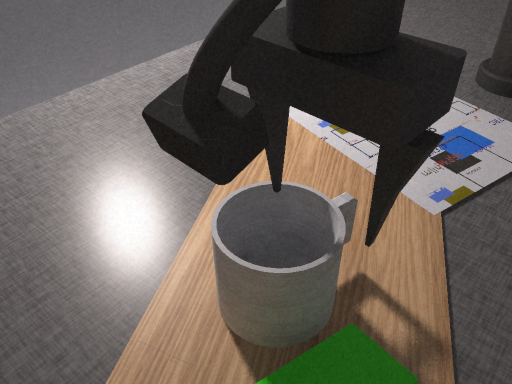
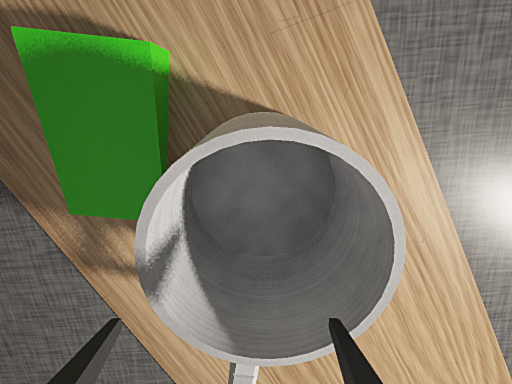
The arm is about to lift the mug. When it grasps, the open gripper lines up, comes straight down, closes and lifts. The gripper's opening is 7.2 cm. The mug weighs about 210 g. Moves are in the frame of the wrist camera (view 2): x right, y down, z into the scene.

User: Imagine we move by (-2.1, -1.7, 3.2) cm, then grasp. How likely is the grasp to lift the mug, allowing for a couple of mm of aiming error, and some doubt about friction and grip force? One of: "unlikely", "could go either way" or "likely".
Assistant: likely

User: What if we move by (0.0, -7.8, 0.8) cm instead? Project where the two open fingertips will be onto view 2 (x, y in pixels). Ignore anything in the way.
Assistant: (131, 104) and (322, 105)

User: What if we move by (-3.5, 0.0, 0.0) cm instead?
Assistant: (21, 321) and (228, 321)

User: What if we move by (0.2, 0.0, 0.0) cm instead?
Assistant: (126, 321) and (333, 321)

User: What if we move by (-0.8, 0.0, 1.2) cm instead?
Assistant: (114, 308) and (299, 308)

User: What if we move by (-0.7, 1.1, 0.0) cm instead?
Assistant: (102, 353) and (309, 353)
